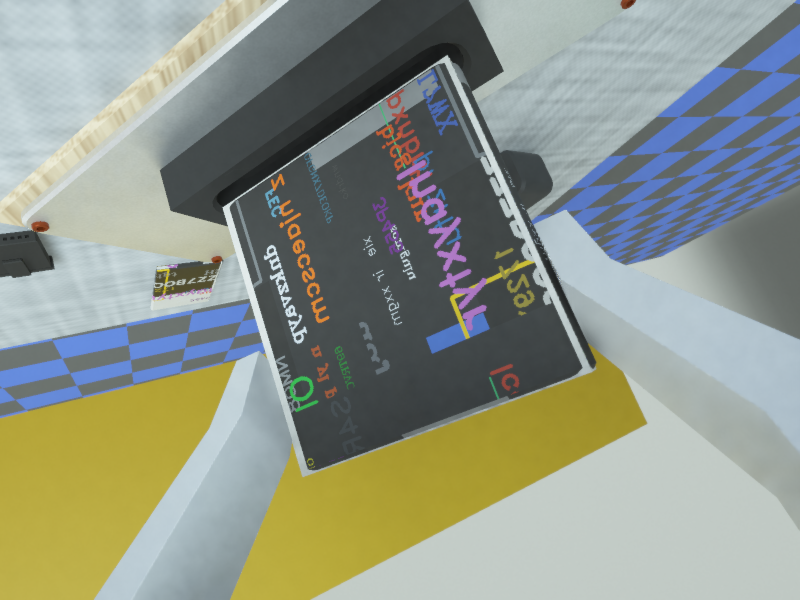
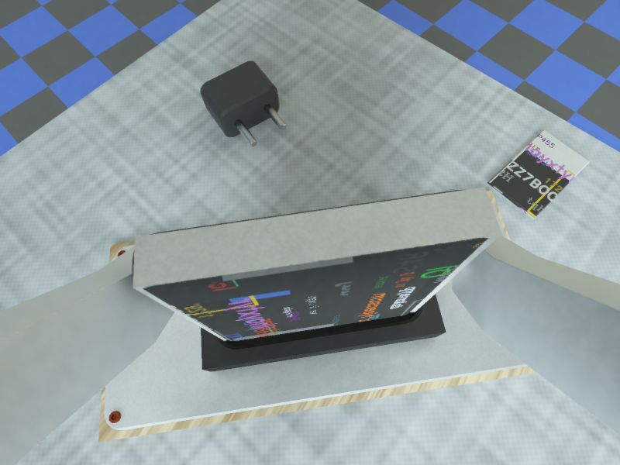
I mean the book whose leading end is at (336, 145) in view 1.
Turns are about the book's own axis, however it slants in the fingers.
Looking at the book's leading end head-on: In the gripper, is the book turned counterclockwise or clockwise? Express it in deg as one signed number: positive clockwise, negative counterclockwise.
7
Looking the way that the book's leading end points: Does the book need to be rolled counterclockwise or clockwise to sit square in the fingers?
Clockwise
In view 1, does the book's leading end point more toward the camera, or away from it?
Away
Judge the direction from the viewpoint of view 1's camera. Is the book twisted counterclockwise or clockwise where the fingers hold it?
Counterclockwise
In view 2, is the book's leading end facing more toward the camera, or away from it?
Away
